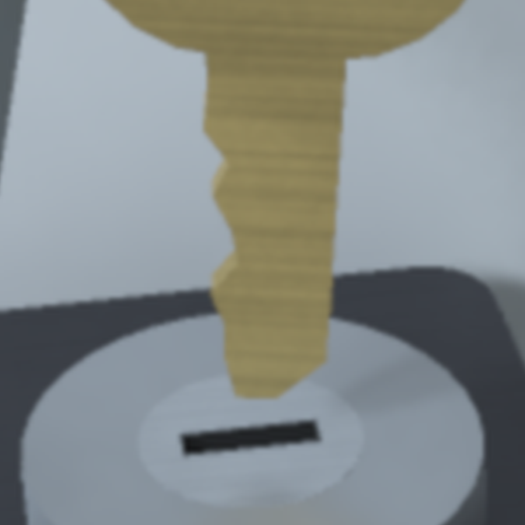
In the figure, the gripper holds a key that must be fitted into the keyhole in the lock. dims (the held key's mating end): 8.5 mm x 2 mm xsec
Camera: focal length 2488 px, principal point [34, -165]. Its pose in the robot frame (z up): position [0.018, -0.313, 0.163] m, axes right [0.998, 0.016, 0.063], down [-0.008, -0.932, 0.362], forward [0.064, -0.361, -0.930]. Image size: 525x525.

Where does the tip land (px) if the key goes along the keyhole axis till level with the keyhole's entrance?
[259, 449]
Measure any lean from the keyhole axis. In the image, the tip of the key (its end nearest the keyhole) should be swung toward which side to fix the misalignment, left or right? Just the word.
right
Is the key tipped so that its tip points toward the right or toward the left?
Its tip points toward the left.
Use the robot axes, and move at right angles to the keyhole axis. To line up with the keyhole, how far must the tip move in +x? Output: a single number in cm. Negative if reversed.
-0.04
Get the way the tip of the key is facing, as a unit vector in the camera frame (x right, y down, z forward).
[-0.01, 0.92, 0.39]
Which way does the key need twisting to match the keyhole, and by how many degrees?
Counterclockwise, 8°
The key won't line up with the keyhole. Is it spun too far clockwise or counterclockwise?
It's spun 8° too far clockwise.
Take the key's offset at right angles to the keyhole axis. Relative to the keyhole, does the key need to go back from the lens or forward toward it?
Back from the lens, 1.3 mm.
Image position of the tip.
[255, 389]
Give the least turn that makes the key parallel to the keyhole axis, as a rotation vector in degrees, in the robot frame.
[-2, 0, 5]
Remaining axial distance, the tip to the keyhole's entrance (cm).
0.46 cm
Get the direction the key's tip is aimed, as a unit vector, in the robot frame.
[0.01, -1.00, -0.03]
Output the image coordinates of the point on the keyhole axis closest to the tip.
[246, 377]
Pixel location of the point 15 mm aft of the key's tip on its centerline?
[267, 182]
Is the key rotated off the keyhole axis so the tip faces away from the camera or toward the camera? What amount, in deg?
1° away
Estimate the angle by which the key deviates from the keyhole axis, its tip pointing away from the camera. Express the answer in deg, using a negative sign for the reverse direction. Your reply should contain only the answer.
+1
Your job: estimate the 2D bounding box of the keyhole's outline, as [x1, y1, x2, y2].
[178, 419, 322, 457]
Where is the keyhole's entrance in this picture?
[250, 438]
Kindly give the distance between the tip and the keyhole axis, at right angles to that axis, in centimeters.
0.14
